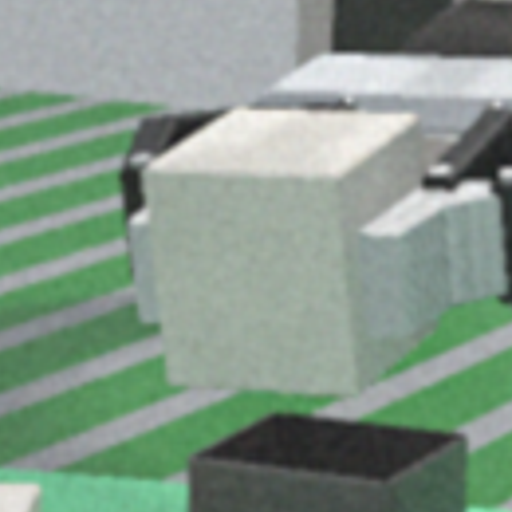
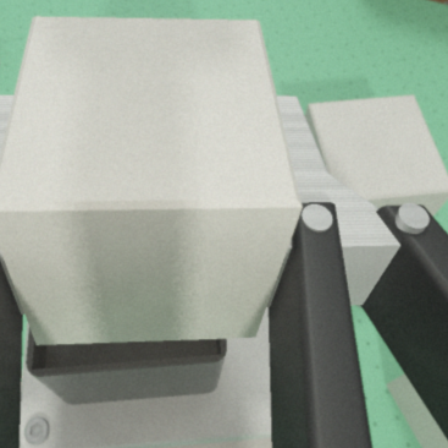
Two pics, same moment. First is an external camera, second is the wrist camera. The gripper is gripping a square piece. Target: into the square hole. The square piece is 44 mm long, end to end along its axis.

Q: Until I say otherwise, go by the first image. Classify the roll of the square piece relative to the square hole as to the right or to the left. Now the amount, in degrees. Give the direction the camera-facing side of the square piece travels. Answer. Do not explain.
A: 1° left
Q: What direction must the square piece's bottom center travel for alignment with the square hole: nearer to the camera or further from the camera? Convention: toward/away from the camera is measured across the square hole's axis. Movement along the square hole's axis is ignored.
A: Nearer
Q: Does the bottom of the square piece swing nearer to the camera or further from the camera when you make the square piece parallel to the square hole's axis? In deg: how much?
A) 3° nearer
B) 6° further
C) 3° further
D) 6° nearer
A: D
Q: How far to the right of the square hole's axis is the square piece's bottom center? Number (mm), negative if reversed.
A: -5
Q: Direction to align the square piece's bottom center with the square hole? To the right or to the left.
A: Right
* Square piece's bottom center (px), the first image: (306, 357)
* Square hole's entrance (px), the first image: (329, 445)
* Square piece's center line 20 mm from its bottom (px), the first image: (296, 261)
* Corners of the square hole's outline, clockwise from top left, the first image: (191, 457), (277, 411), (463, 434), (386, 482)
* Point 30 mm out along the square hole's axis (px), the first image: (332, 296)
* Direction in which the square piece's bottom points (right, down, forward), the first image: [0.08, 0.91, 0.41]
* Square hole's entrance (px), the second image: (126, 269)
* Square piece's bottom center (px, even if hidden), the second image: (148, 246)
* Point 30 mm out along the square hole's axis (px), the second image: (112, 215)
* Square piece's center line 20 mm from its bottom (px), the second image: (148, 190)
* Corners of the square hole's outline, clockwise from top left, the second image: (46, 197), (204, 187), (221, 354), (31, 369)
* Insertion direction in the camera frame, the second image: [-0.01, 0.57, 0.82]
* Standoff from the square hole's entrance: 17 mm
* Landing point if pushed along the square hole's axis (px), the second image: (152, 273)
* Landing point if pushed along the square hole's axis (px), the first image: (305, 440)
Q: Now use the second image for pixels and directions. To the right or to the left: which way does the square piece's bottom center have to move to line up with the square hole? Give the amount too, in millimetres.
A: 6 mm left
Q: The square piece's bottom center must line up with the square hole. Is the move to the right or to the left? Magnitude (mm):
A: 6 mm left
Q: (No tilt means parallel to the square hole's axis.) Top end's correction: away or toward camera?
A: toward
